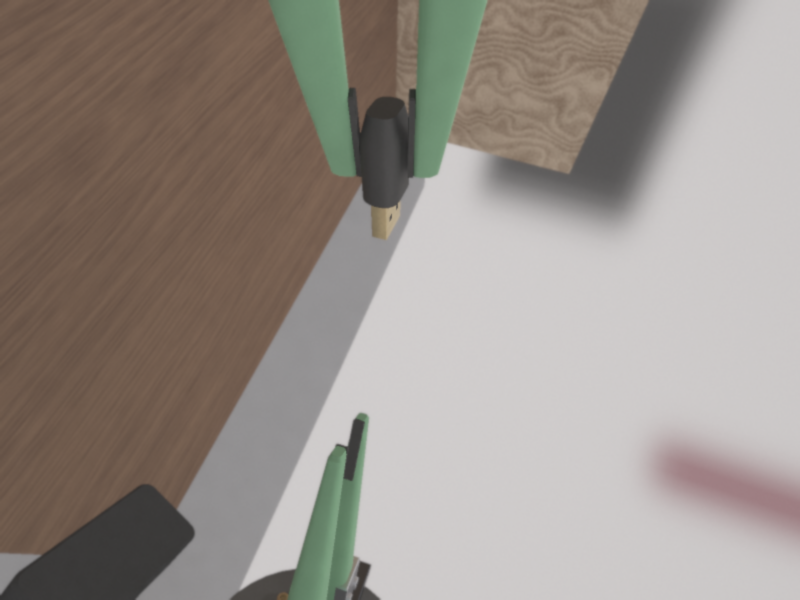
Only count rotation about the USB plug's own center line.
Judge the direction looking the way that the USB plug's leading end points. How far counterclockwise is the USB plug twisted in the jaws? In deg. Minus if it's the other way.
-17.5

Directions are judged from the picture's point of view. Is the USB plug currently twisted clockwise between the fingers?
yes

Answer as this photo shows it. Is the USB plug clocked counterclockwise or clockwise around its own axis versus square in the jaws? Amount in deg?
clockwise, 17.5°

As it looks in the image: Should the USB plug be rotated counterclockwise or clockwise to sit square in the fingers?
counterclockwise

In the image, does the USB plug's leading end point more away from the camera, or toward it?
away
